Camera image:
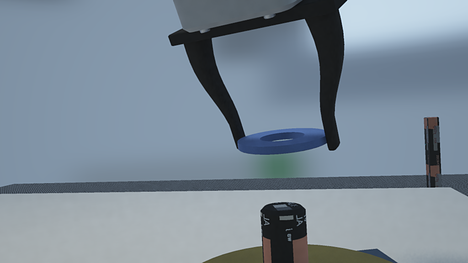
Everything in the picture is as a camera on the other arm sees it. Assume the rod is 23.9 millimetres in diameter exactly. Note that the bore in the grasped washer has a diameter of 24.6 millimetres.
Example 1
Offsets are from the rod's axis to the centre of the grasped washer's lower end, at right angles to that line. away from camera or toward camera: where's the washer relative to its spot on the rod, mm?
away from camera, 9 mm

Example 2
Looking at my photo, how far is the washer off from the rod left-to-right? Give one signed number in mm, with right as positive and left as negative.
+2 mm

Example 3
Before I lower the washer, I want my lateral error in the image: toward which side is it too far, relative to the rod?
The right.

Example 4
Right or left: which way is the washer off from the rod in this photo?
It's off to the right.

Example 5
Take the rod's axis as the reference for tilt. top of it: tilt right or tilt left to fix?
right

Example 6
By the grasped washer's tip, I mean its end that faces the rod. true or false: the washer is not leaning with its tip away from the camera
false

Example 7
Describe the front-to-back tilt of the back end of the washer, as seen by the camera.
Leaning toward the camera
